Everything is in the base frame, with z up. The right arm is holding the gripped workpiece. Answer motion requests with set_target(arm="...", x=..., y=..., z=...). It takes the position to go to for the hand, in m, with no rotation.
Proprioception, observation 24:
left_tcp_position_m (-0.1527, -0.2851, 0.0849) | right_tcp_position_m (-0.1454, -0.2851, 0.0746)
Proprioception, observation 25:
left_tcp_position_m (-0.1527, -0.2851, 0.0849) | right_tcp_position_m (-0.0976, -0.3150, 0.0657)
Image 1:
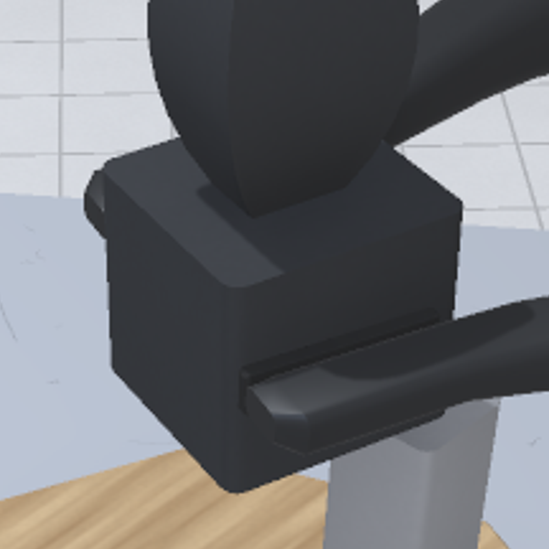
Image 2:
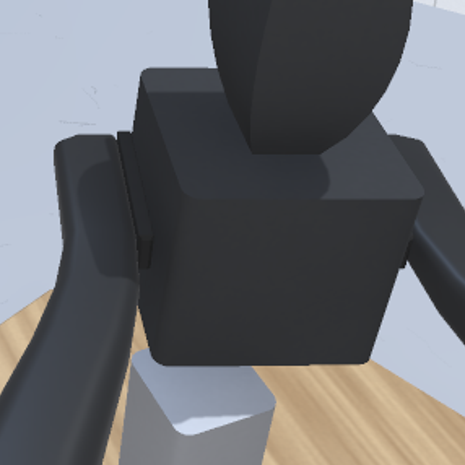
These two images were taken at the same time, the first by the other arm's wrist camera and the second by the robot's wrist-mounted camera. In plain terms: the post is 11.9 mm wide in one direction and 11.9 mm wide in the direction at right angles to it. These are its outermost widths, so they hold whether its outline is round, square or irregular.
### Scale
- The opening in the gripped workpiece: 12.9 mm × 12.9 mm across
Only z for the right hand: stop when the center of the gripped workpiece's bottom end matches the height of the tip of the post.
set_target(arm="right", x=-0.0976, y=-0.3150, z=0.0645)
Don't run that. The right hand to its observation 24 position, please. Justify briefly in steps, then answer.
Now at (-0.0976, -0.3150, 0.0657)
Move by (-0.0478, 0.0299, 0.0089)
x: -0.0976 - 0.0478 = -0.1454
y: -0.3150 + 0.0299 = -0.2851
z: 0.0657 + 0.0089 = 0.0746
=> set_target(arm="right", x=-0.1454, y=-0.2851, z=0.0746)
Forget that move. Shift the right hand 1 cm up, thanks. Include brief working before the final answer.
Now at (-0.0976, -0.3150, 0.0657)
Move by (0.0000, 0.0000, 0.0100)
x: -0.0976 + 0.0000 = -0.0976
y: -0.3150 + 0.0000 = -0.3150
z: 0.0657 + 0.0100 = 0.0757
=> set_target(arm="right", x=-0.0976, y=-0.3150, z=0.0757)
